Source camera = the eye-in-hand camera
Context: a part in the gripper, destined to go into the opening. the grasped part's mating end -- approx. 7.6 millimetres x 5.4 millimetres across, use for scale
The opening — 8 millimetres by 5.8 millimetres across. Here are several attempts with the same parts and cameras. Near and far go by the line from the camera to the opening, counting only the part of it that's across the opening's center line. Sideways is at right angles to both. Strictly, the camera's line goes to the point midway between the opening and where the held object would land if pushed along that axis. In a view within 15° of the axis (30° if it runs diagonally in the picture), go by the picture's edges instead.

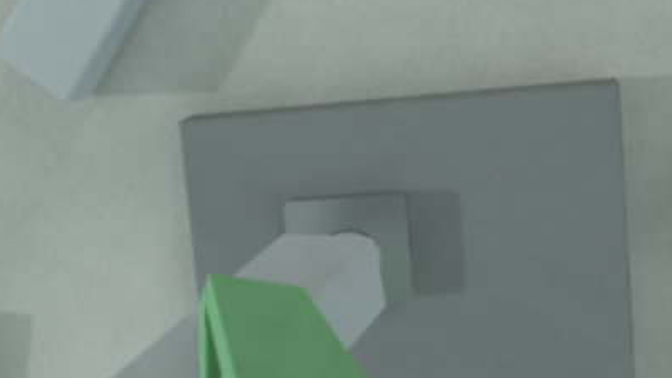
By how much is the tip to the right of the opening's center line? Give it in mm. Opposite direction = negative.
2.8

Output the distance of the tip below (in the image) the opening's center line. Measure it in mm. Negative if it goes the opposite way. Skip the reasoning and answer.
-3.8

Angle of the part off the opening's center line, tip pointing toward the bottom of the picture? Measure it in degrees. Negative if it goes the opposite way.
-15

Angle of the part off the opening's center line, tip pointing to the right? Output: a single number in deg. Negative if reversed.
19

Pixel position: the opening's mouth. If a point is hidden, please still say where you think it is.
(348, 250)

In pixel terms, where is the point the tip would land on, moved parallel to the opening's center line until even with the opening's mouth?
(369, 223)

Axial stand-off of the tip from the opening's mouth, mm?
Can't tell exactly from nearly end-on: roughly 10 to 30 mm. A look from the side would help.

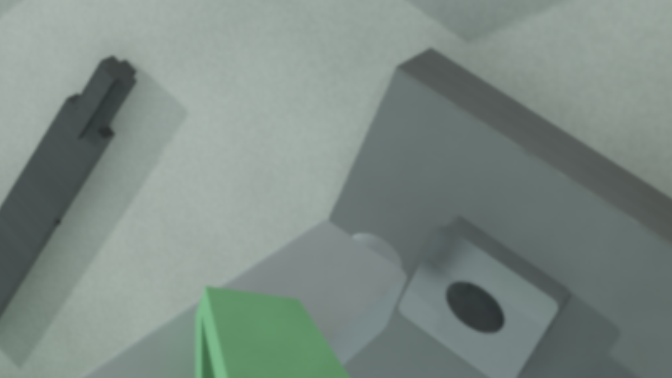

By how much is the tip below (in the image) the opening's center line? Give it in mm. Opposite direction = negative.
-12.0

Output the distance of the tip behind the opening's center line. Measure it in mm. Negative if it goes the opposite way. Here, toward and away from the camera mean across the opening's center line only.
4.5

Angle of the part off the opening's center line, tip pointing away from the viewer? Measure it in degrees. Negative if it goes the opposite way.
-2

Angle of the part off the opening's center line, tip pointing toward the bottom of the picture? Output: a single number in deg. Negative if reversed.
-1

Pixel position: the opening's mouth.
(474, 307)

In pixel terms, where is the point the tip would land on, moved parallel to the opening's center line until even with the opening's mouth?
(386, 248)

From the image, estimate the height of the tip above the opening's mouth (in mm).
2.5

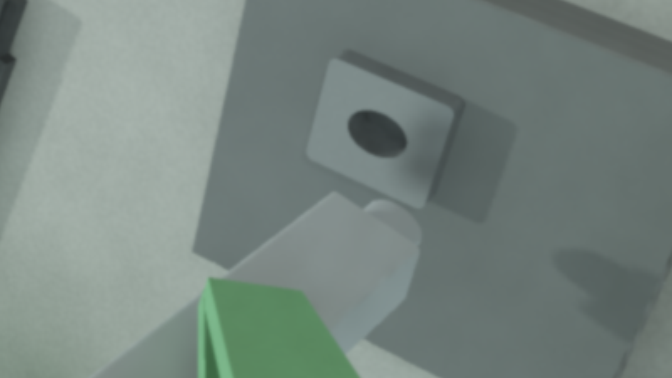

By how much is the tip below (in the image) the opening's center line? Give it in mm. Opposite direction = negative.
9.3

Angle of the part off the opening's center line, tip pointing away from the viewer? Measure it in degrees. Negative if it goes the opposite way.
-14

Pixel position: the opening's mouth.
(377, 134)

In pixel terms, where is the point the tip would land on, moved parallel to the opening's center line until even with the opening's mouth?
(420, 198)

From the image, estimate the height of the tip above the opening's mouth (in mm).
7.2

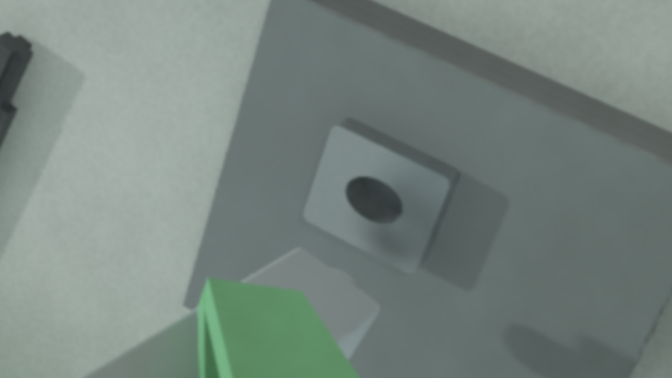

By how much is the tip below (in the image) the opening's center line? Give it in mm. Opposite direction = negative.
5.8

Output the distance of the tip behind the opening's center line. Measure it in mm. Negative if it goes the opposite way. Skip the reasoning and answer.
7.6

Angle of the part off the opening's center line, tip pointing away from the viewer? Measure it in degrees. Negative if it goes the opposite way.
6

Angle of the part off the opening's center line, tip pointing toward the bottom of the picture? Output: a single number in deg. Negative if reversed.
3

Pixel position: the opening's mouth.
(373, 200)

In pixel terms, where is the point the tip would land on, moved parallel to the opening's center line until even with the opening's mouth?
(365, 267)

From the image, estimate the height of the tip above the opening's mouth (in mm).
7.8

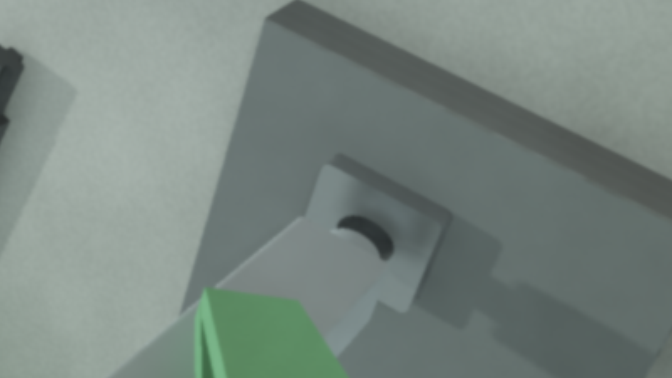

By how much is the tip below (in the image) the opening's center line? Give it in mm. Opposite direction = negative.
0.0

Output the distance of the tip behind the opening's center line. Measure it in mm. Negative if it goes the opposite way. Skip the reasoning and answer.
0.0

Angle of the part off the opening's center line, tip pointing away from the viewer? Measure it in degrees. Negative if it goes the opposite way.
0

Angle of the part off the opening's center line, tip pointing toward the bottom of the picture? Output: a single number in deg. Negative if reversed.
0

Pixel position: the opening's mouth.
(365, 239)

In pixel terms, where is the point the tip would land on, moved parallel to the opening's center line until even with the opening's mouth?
(365, 239)

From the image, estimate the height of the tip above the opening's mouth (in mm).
3.2

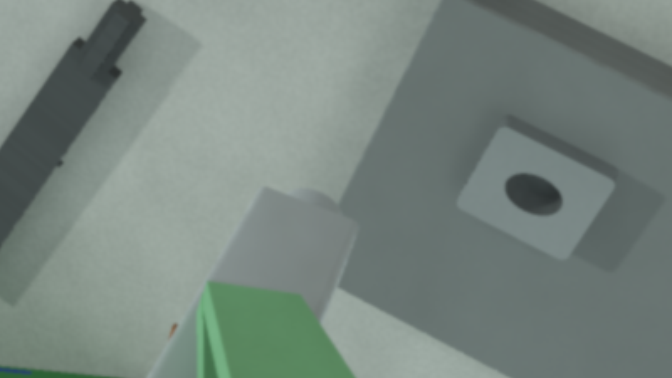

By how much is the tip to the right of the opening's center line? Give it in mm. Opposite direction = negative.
-24.4

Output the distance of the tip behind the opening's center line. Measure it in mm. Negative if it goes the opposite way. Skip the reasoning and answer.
-0.1

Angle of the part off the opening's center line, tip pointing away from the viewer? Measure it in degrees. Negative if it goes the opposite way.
-3

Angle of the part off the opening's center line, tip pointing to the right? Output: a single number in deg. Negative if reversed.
-3

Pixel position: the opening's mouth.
(533, 194)

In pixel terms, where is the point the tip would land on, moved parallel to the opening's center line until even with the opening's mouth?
(366, 119)

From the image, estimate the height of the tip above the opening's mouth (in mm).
24.4

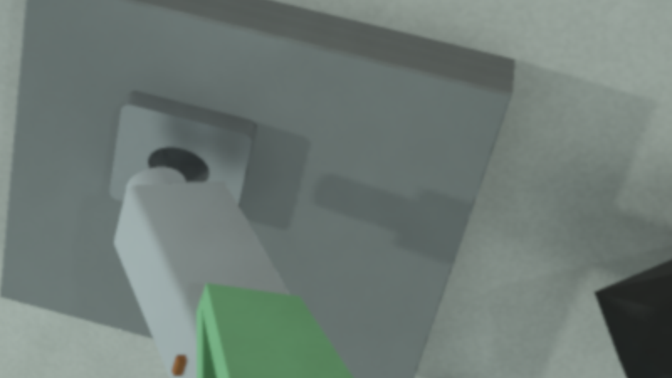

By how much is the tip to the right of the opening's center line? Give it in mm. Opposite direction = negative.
-1.8

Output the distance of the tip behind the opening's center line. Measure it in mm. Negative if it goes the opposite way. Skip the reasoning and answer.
-0.9

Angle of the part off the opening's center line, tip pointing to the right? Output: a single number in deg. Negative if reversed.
-33

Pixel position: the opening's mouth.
(178, 167)

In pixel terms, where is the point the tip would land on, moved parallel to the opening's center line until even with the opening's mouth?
(167, 156)

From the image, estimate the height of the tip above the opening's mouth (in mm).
6.4

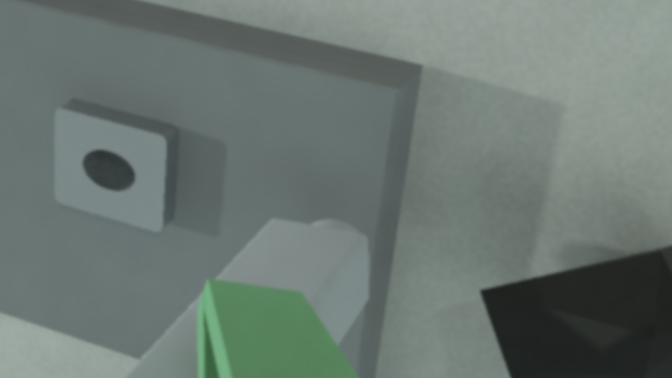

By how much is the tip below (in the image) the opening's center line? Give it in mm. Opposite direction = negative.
26.5

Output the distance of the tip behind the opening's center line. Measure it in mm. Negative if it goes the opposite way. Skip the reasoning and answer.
-19.1

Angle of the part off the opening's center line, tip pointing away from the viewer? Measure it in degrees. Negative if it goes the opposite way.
-2

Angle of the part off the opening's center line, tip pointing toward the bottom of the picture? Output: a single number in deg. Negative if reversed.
-1

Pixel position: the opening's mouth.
(108, 170)

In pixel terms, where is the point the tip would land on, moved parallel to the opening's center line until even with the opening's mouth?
(340, 233)

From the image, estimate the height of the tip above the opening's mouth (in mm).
1.4
